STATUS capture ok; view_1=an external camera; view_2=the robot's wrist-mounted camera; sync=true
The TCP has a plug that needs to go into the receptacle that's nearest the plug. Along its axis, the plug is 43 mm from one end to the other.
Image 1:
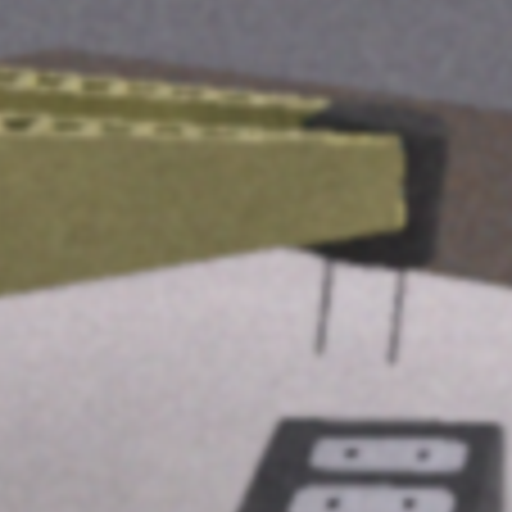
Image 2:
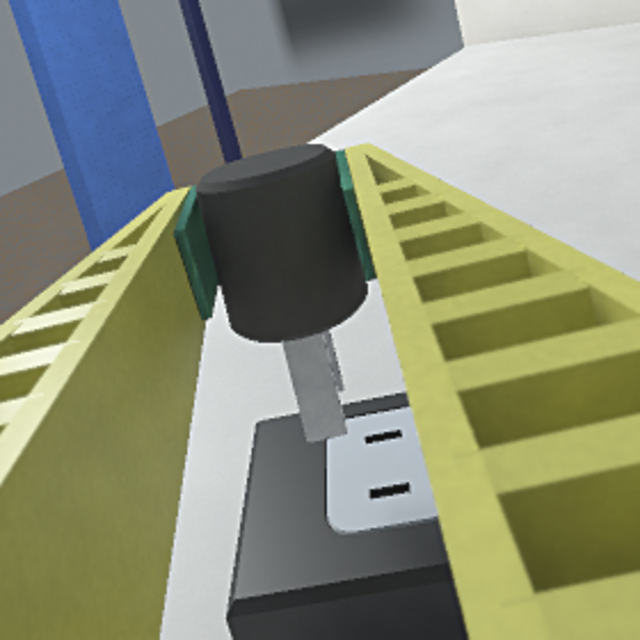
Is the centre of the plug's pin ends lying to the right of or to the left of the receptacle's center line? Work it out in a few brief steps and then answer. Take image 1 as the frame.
Lower end at (356, 355), receptacle at (387, 454)
Gap along the axis ≈ 15.9 mm
Pushed straight in, it lands at (356, 443)
Its miss has a component of 30.7 px to the left
Scale that way ≈ 5.7 px/mm
Offset = 30.7 / 5.7 = 5.4 mm
Answer: left

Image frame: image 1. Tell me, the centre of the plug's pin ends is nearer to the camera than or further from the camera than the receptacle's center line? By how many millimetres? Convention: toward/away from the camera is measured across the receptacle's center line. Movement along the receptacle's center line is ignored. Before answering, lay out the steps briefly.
Image 1: lower end at (356, 355), receptacle at (387, 454)
Image 2: lower end at (327, 414), receptacle at (386, 462)
Let g be the gap along the axis, d the offset away from image 1's camera, and s the offset to the right in image 1
s ≈ -5.4 mm
In image 1 it looks 17.2 mm out along the axis: 0.97 g + 0.25 d = 17.2
In image 2 it looks -7.3 mm across the axis (right is positive): -1.0 d + 0.01 s = -7.3
Solving: g = 15.9 mm, d = 7.2 mm
Answer: 7.2 mm further

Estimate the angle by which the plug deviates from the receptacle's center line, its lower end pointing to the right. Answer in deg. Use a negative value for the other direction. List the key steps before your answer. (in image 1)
Lower end at (356, 355)
30 mm back along its center line: (375, 187)
If it were straight, that would be at (354, 185)
The difference has a component of 20.3 px to the right
At about 5.8 px/mm, that's 20.3 / 5.8 = 3.5 mm
Its rear end leans asin(3.5 / 30) = 7° that way, so its lower end points to the left
Answer: -7
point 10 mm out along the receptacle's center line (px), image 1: (387, 398)
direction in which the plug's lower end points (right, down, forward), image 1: [-0.12, 0.93, 0.33]
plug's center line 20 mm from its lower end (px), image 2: (297, 297)
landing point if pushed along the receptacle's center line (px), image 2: (349, 496)
